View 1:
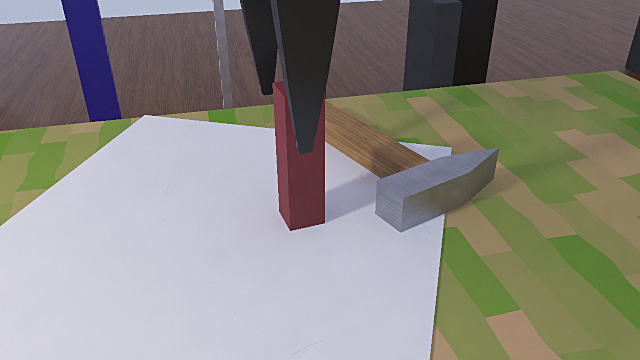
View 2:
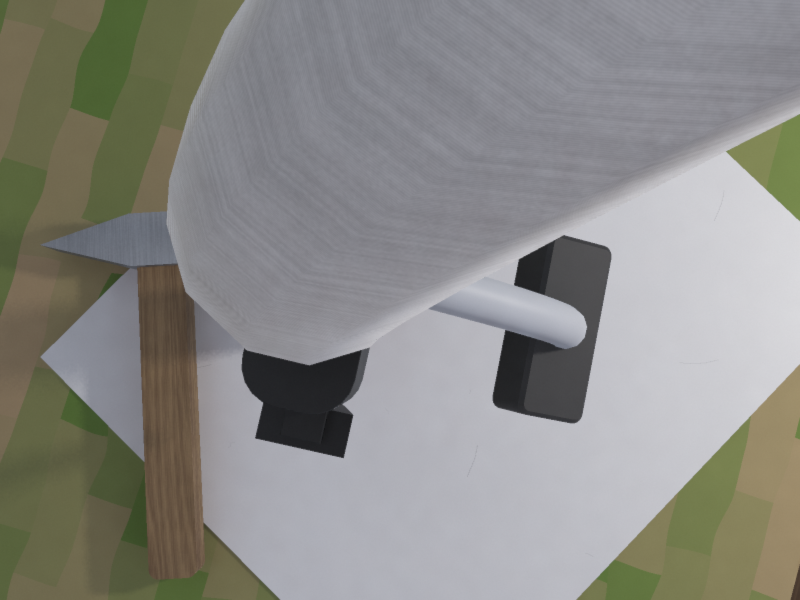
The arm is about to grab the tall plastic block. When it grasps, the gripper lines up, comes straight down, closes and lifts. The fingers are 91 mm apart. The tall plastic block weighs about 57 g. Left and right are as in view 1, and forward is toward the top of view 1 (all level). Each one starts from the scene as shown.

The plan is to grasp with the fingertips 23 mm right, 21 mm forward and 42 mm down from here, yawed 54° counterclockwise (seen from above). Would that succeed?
No.

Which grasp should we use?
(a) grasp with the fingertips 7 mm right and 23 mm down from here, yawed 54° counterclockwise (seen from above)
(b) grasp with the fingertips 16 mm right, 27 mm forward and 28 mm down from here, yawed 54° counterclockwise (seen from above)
(a)

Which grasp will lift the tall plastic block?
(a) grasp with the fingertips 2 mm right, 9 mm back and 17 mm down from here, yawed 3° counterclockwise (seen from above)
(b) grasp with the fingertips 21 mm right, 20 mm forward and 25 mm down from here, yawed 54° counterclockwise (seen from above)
(a)

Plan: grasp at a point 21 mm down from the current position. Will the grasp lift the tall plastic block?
Yes.

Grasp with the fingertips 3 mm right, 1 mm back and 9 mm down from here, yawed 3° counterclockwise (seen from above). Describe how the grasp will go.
It's held firmly, and lifts cleanly.

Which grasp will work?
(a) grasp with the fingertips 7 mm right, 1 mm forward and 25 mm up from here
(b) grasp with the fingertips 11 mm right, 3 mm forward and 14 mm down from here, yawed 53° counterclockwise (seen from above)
(b)

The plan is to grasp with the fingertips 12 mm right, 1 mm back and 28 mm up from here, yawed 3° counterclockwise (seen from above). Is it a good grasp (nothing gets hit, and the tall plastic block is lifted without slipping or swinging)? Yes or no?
No

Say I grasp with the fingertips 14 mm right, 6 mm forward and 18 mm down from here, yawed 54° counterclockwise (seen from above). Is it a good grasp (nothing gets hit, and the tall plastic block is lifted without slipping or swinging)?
Yes.
